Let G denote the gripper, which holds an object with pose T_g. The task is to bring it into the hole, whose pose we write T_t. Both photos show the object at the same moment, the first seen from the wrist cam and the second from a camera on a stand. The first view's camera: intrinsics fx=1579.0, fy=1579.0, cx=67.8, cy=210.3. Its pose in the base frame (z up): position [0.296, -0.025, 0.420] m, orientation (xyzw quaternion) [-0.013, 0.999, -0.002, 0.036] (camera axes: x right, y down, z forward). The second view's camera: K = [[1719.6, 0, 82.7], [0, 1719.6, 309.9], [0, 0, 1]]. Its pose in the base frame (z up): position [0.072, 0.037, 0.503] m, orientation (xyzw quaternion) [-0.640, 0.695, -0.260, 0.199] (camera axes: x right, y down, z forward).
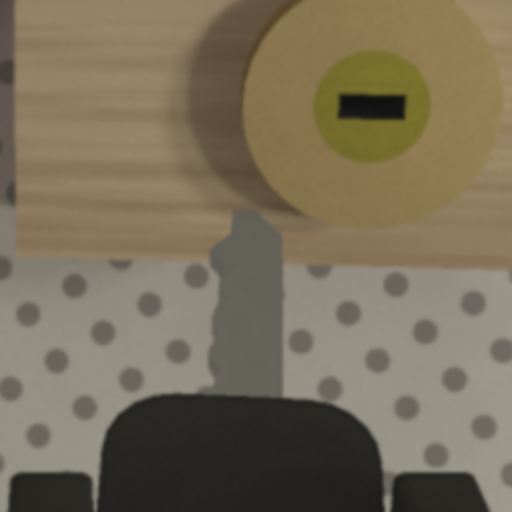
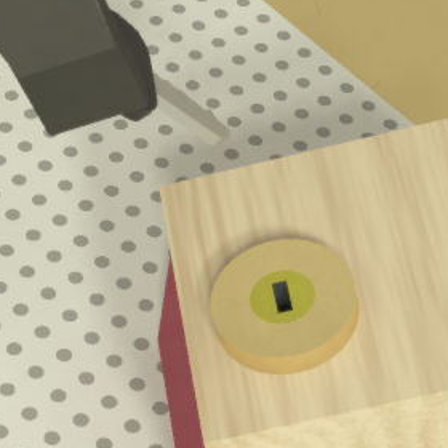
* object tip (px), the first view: (243, 218)
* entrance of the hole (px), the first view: (371, 106)
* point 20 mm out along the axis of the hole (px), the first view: (393, 151)
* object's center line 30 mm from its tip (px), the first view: (239, 496)
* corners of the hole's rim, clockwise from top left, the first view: (338, 93), (406, 94), (405, 120), (337, 119)
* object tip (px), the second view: (224, 136)
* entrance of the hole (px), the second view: (282, 296)
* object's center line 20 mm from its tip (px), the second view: (151, 85)
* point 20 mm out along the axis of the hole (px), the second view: (267, 234)
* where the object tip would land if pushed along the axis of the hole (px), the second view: (251, 242)
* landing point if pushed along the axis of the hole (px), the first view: (235, 135)
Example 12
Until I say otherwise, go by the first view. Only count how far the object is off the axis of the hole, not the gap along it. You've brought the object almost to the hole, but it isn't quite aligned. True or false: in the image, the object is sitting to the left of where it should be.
True
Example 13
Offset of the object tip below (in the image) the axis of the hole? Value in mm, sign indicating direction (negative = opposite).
3.5
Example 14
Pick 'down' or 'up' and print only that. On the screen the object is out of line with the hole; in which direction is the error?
down
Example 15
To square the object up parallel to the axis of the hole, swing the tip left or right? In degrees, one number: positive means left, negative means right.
1.3
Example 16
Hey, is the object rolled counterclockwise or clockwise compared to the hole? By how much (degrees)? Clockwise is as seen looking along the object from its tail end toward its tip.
0.0 degrees
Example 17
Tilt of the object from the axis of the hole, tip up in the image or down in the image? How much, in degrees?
up, 31.6 degrees
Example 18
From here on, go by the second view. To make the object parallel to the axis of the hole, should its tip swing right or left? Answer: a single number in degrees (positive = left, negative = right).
31.6
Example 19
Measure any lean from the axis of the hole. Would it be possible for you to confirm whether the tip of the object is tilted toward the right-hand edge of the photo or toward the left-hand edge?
It is tilted toward the right-hand edge.
